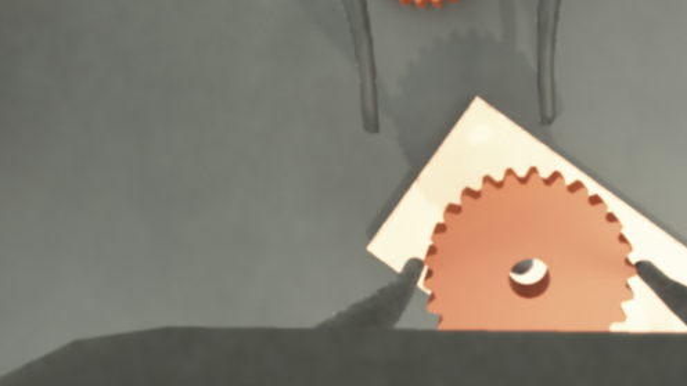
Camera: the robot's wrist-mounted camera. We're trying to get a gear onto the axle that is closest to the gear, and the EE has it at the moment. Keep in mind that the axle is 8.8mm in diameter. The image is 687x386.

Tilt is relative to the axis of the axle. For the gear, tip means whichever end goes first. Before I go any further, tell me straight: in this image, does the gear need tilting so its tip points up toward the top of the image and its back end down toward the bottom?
No

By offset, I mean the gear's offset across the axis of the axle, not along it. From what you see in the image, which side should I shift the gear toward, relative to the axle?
The left

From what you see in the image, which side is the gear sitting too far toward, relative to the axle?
The right

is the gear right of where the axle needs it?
yes
